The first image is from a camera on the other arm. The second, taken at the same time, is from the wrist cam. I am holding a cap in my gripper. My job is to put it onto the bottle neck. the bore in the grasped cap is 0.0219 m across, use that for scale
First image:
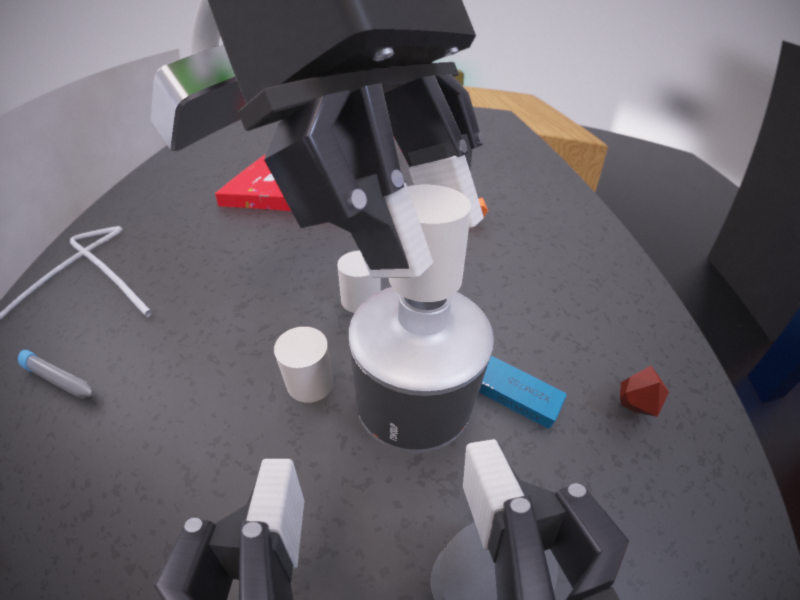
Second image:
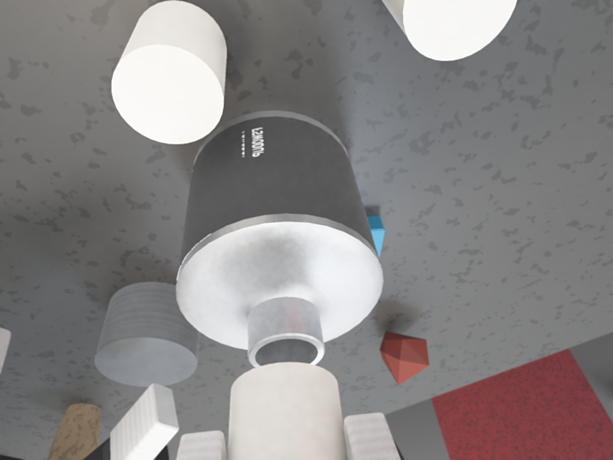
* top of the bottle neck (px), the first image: (425, 295)
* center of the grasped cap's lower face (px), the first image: (425, 277)
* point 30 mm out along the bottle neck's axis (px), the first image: (431, 225)
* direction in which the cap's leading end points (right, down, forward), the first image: [0.01, 0.74, 0.67]
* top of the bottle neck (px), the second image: (286, 355)
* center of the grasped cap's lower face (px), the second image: (284, 389)
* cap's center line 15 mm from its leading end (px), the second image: (287, 453)
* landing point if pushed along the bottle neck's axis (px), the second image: (282, 356)
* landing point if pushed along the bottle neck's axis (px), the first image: (423, 296)
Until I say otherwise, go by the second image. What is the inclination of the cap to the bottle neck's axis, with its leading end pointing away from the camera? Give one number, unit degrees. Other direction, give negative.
1.3
